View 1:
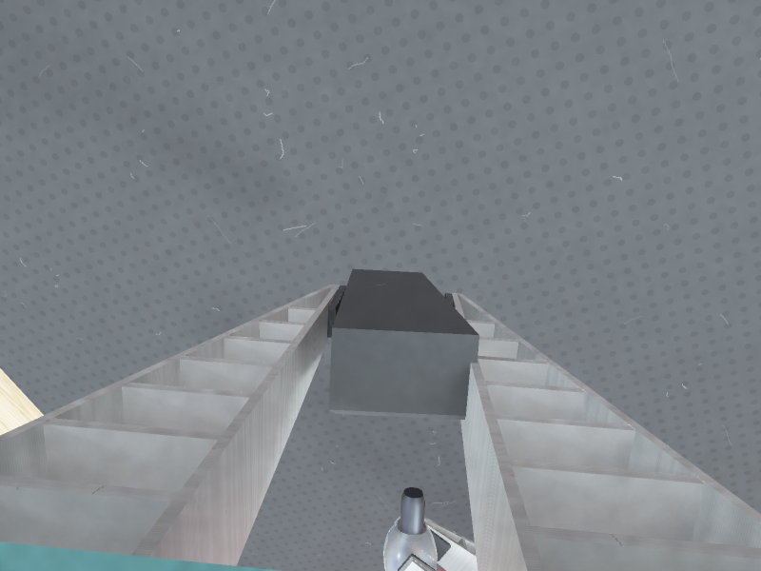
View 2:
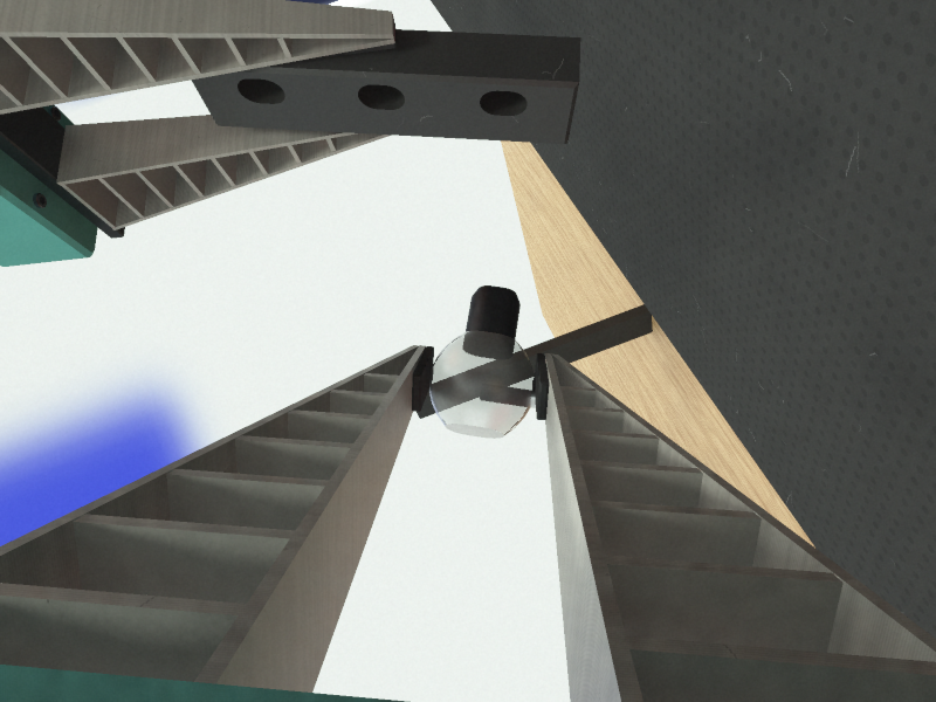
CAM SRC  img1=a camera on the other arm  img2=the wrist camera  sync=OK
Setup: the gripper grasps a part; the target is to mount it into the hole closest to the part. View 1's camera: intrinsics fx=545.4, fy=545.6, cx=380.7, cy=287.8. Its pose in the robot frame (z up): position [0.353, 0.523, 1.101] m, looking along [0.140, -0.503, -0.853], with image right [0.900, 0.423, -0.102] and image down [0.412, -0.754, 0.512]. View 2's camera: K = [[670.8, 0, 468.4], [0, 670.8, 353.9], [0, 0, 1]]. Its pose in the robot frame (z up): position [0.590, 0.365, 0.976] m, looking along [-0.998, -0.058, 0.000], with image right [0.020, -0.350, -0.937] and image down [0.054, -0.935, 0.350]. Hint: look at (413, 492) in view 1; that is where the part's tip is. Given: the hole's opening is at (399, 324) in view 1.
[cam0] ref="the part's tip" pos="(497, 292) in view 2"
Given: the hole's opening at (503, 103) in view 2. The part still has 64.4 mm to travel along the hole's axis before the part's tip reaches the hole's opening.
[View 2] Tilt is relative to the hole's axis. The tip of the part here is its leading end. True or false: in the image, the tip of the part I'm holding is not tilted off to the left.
True

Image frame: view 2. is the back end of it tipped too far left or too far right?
left

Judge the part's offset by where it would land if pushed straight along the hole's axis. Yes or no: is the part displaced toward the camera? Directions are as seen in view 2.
Yes

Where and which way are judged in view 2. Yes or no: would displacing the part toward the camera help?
No

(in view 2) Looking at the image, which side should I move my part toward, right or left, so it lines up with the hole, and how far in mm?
Left, 2.0 mm

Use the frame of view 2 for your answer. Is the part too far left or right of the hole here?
right

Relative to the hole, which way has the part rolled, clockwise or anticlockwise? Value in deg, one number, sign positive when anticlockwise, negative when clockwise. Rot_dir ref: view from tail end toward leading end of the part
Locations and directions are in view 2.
0
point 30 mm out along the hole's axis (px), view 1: (394, 405)
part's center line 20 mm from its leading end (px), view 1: (410, 544)
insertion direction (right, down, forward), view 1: [0.05, -0.99, -0.13]
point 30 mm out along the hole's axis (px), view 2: (496, 192)
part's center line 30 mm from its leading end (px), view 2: (478, 409)
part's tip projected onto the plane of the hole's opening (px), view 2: (511, 81)
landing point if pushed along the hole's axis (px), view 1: (424, 324)

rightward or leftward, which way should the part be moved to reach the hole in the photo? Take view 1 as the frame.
leftward

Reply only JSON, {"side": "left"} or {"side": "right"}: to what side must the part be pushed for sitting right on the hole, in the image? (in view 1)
{"side": "left"}

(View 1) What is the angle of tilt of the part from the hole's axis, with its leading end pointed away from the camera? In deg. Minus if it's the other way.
5
